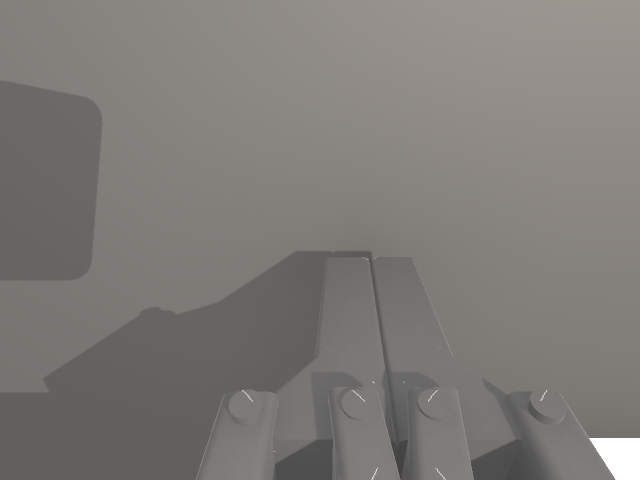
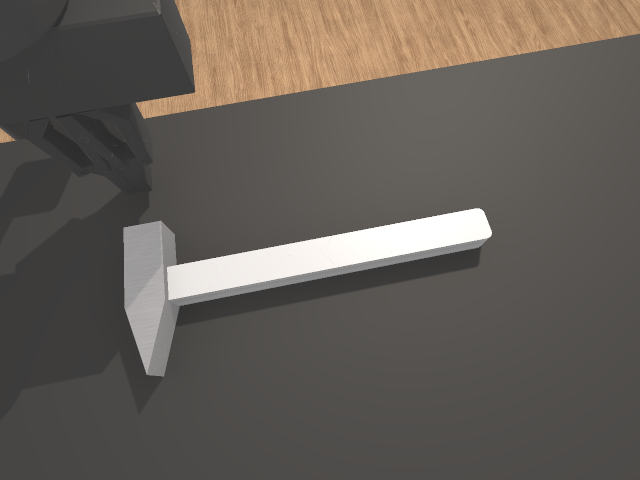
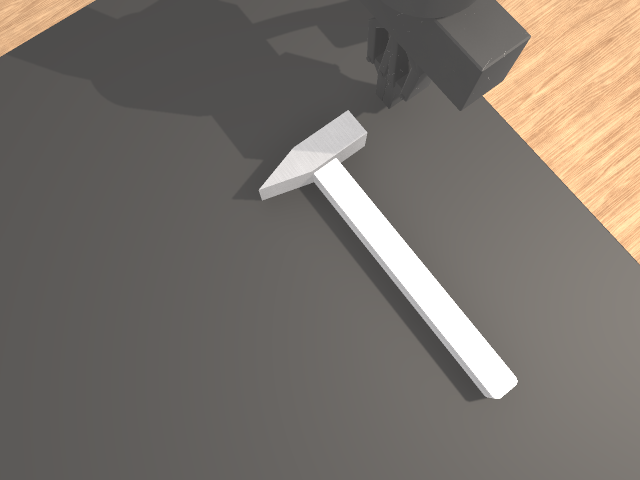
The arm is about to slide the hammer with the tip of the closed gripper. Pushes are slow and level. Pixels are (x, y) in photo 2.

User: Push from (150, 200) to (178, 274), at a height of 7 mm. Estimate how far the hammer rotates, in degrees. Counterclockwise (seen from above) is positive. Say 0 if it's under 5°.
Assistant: 0
